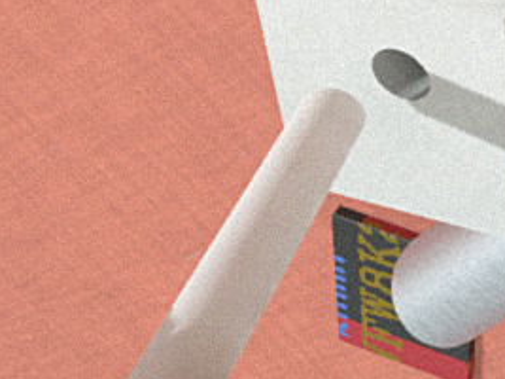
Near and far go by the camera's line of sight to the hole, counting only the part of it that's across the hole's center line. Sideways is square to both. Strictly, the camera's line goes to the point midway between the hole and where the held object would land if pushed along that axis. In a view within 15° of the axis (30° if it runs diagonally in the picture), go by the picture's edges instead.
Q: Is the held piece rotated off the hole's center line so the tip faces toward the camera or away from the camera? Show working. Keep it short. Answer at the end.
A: If it were straight, the held piece would be seen about 56° from end-on
It's seen about 45° from end-on
Its back end leans 56 - 45 = 11° toward the camera, so its tip points away from the camera
Final answer: Away
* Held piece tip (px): [333, 113]
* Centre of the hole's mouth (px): [401, 74]
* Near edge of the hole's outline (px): [415, 58]
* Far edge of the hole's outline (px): [386, 90]
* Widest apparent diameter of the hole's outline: 66 px
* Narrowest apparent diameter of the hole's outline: 42 px
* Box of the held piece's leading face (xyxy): [300, 87, 365, 139]
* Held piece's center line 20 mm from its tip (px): [218, 311]
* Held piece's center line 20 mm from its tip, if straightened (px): [149, 313]
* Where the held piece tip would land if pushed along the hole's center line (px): [377, 65]
